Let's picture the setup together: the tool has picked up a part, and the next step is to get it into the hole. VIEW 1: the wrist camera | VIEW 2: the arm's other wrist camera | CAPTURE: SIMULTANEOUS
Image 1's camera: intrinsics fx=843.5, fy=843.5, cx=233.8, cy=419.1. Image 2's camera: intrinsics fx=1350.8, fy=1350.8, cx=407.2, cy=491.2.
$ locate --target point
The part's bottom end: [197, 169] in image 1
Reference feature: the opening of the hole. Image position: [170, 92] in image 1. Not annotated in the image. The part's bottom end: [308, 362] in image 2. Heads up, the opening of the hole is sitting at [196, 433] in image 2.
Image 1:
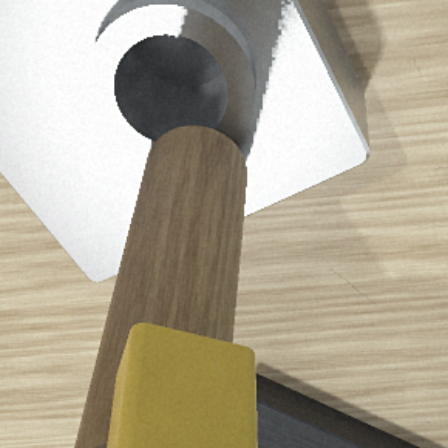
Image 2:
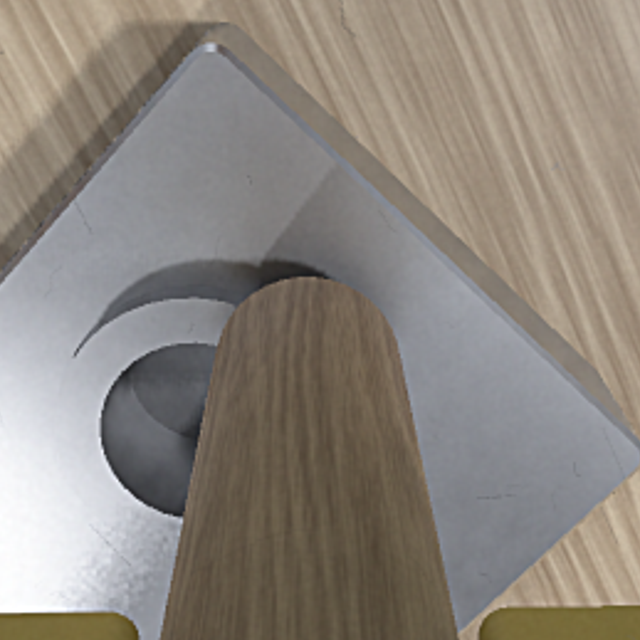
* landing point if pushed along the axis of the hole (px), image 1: [197, 165]
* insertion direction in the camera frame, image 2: [-0.07, -0.40, 0.91]
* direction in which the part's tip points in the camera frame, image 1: [0.06, -0.73, 0.68]
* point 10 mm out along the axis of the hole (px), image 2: [190, 462]
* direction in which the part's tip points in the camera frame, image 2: [-0.07, -0.40, 0.91]
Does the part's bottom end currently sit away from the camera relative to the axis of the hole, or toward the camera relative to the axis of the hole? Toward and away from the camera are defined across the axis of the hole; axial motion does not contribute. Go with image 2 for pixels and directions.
toward
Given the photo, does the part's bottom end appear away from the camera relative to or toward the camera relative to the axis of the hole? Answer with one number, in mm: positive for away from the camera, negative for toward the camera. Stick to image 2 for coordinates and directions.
-12
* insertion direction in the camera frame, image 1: [0.06, -0.73, 0.68]
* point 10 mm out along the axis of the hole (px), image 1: [165, 114]
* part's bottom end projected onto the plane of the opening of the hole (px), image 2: [308, 358]
